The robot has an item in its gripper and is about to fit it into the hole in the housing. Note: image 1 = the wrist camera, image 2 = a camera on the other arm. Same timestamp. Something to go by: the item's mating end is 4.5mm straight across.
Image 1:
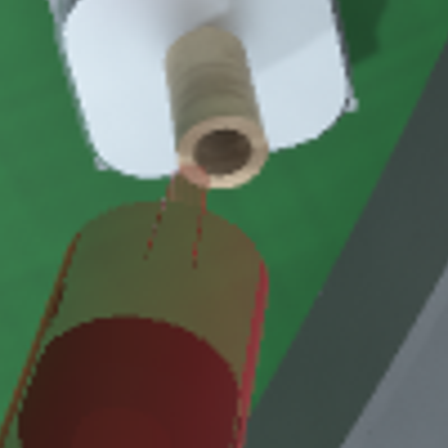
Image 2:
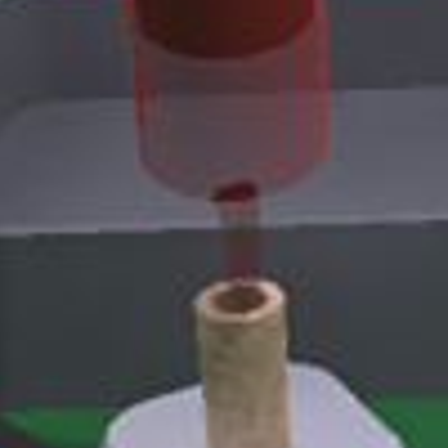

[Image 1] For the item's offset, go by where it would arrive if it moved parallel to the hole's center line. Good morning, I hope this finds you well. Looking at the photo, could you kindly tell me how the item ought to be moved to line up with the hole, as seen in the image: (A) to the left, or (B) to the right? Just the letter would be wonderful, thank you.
B
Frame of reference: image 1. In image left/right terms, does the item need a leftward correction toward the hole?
No
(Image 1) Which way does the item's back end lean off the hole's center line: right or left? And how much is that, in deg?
12° left
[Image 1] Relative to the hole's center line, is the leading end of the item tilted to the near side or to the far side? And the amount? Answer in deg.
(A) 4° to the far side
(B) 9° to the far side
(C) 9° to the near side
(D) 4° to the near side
A
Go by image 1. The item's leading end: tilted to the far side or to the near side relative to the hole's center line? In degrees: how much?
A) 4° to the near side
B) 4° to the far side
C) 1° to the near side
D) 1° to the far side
B
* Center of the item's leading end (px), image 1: (190, 177)
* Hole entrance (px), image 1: (222, 152)
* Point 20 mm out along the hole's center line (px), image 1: (245, 275)
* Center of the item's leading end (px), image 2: (244, 281)
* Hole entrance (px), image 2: (239, 300)
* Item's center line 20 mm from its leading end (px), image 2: (233, 122)
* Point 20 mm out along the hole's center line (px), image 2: (227, 125)
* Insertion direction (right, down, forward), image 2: [0.00, 0.93, 0.36]
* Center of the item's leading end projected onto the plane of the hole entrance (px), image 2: (246, 315)
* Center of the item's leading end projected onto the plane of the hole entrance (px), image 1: (187, 155)
